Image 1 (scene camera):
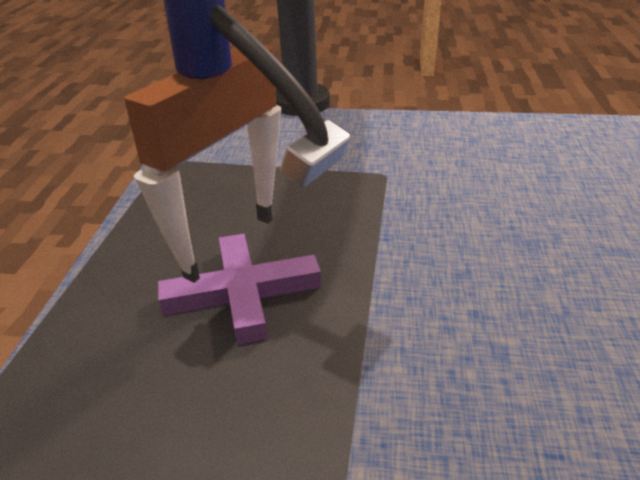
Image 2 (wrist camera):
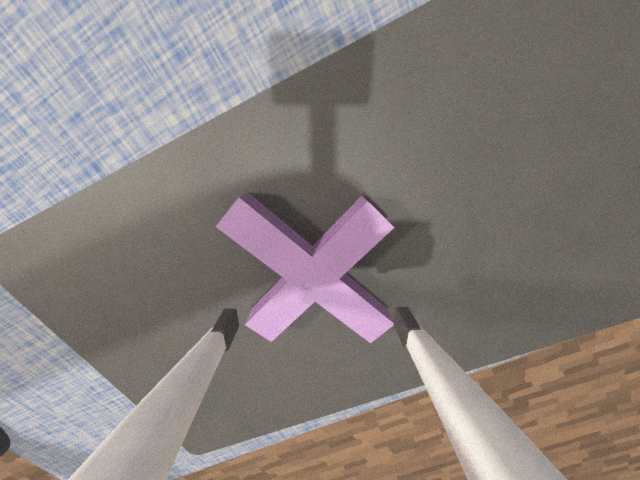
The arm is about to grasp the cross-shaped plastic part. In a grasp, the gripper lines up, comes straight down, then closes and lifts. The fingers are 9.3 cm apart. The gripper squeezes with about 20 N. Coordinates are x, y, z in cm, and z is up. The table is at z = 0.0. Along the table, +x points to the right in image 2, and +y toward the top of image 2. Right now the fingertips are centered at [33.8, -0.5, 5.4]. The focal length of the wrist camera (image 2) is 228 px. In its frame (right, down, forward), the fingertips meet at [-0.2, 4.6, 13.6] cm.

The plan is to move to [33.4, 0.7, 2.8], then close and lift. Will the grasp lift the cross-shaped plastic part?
No

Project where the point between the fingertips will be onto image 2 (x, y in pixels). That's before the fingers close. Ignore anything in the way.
[310, 275]

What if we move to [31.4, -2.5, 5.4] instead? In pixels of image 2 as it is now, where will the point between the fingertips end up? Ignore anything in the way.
[277, 342]

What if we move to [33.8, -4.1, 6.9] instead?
[317, 381]

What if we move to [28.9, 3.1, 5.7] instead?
[223, 264]
